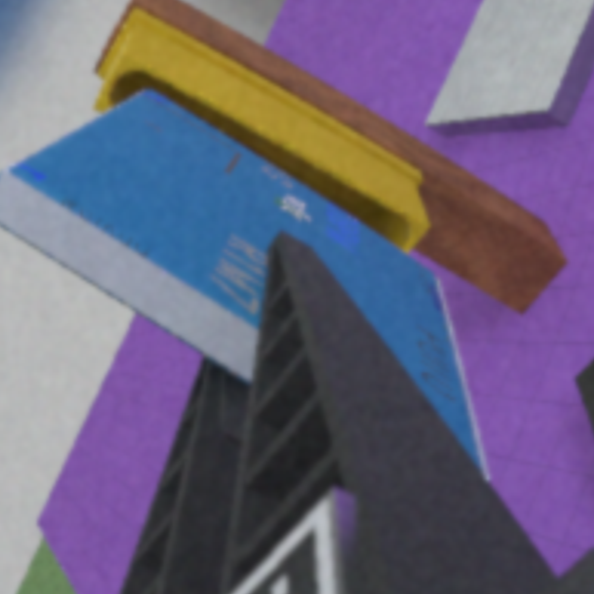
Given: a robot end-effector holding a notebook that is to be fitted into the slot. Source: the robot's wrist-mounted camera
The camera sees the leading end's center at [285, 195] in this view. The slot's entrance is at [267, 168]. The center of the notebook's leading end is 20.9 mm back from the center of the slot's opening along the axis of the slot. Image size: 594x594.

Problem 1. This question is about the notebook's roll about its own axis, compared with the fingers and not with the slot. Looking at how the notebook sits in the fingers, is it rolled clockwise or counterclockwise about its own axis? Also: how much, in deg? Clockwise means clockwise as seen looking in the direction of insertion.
1° counterclockwise
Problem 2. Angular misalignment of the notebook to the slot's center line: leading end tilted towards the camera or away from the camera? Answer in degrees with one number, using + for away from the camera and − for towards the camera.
14
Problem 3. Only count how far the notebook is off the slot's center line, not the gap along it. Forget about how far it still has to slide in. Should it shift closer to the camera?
No
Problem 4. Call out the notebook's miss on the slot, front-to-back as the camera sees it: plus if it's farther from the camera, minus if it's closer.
-2 mm
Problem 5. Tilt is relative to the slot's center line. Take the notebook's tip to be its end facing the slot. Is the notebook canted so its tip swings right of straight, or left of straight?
Right
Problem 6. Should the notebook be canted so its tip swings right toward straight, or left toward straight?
Left
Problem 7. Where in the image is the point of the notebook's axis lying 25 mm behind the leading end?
[277, 220]
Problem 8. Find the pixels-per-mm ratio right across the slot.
3.8
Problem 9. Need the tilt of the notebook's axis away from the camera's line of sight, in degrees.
13
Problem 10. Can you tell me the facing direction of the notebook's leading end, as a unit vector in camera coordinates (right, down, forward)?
[0.19, -0.34, 0.92]
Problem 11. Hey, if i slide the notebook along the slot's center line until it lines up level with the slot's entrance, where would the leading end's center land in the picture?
[282, 160]
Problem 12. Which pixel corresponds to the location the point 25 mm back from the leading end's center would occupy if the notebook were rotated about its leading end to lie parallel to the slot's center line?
[289, 244]
